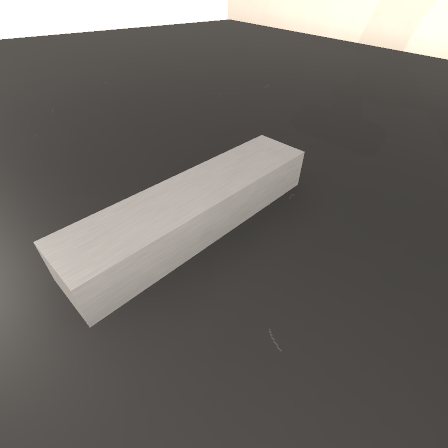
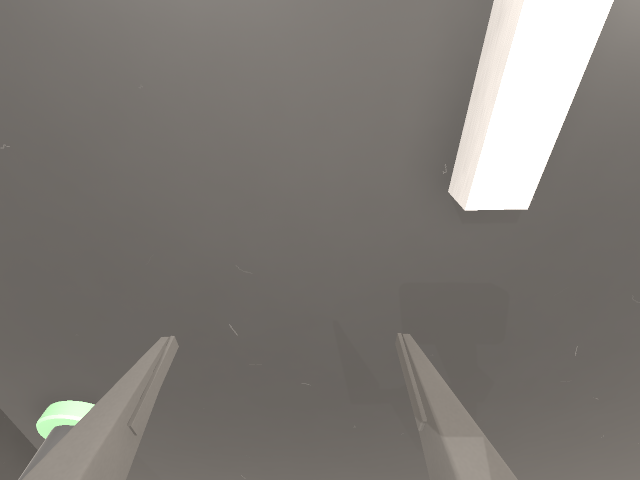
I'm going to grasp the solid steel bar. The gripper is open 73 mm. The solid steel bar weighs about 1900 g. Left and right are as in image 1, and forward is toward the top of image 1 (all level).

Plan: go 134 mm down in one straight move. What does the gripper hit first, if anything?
Nothing
